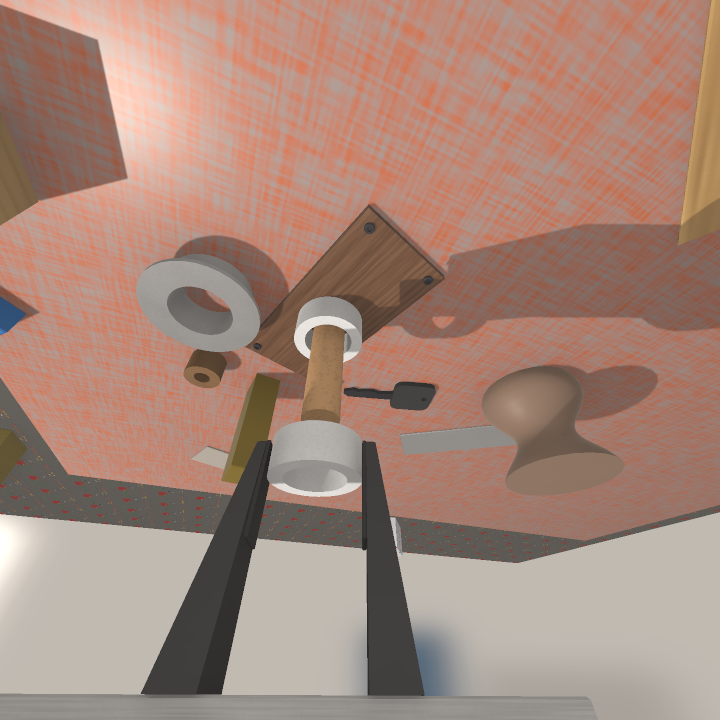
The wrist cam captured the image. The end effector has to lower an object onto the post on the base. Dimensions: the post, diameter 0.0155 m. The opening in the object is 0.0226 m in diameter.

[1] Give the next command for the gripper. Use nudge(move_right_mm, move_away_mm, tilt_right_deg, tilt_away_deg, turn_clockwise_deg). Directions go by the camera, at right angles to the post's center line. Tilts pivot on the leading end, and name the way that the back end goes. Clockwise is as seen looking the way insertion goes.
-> nudge(-0.1, -0.8, 0, 0, 0)
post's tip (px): (320,419)
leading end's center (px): (318,442)
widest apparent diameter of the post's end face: 39 px
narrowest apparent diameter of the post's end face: 20 px
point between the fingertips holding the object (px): (317,447)
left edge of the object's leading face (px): (274,439)
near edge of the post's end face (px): (321,409)
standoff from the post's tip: 0.0093 m
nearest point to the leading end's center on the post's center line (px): (318,441)
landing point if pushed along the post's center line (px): (320,421)
